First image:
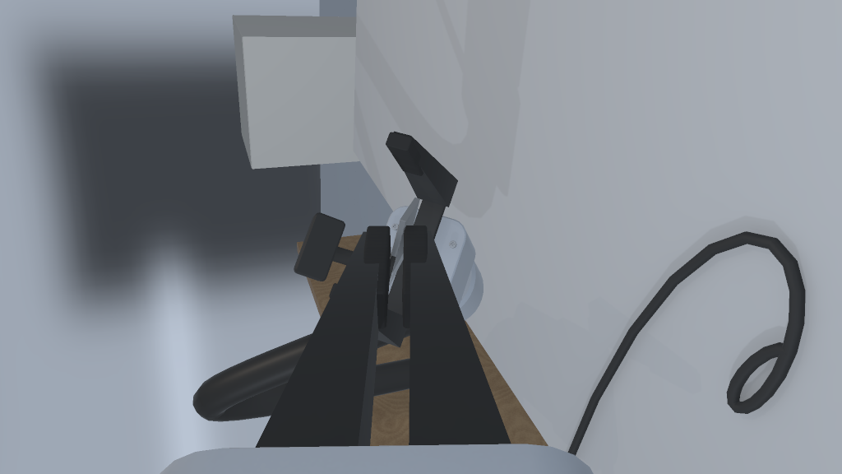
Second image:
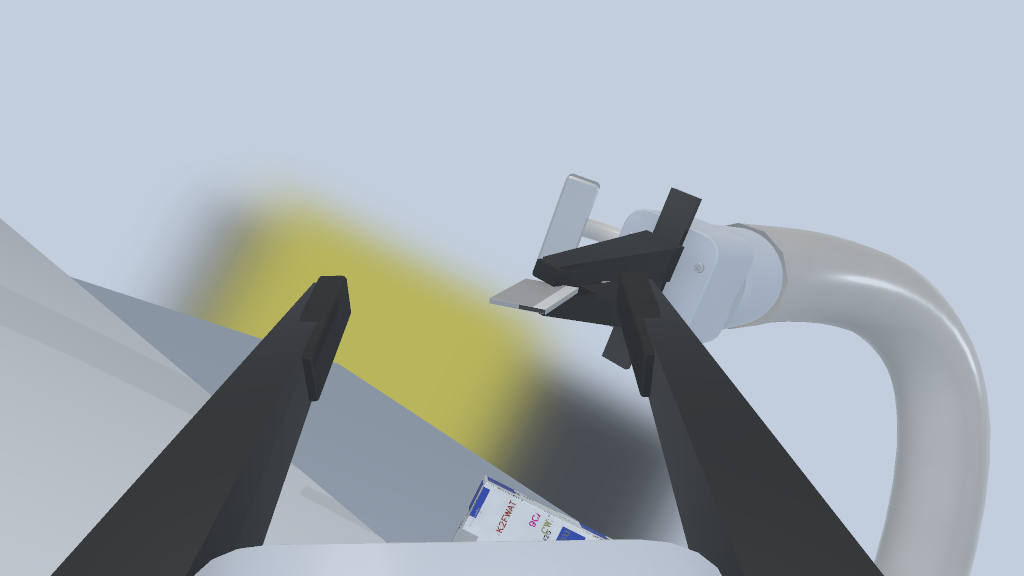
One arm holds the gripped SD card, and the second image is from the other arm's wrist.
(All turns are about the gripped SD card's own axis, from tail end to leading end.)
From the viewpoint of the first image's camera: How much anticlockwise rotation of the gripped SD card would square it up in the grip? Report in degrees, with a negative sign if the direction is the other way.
15

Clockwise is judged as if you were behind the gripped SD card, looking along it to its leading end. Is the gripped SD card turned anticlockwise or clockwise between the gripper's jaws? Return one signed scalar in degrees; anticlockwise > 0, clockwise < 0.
-15

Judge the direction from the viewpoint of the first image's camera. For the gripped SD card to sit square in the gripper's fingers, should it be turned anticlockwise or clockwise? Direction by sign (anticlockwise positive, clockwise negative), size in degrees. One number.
15

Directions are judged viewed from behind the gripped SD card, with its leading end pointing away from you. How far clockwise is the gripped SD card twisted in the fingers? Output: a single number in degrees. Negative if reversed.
15
